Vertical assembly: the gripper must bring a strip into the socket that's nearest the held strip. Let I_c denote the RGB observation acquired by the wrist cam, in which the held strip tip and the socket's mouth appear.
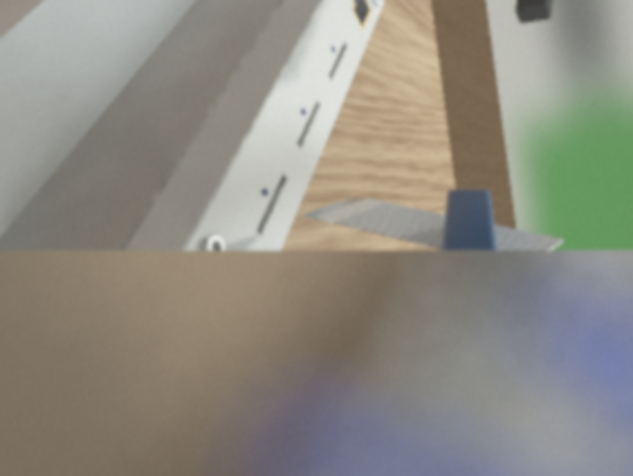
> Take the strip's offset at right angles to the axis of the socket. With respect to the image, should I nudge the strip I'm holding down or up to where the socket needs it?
up
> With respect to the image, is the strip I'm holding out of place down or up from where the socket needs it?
down
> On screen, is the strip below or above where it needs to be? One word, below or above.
below
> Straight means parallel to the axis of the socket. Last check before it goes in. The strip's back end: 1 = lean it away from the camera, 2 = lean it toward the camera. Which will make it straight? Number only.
1
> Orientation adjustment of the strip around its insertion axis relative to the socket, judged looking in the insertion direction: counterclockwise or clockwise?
counterclockwise
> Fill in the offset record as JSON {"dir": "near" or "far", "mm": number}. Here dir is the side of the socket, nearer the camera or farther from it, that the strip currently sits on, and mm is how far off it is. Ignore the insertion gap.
{"dir": "far", "mm": 2.4}
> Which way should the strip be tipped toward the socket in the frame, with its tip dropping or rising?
dropping
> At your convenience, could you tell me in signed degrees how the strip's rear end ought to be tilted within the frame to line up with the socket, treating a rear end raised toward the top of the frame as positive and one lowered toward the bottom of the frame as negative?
+15.3°
